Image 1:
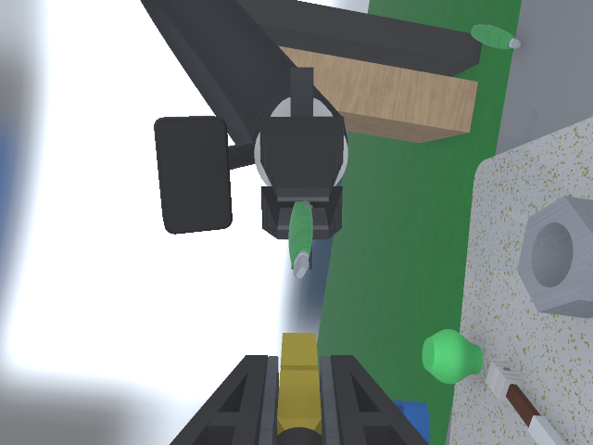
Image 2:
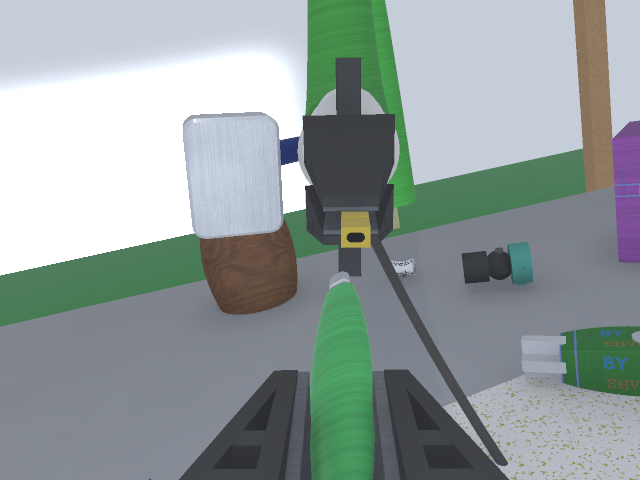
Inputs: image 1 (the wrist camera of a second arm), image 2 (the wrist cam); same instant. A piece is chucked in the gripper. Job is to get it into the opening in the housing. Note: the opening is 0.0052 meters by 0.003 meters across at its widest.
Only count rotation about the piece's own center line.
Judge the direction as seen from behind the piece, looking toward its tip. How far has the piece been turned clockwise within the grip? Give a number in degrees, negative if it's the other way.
-29
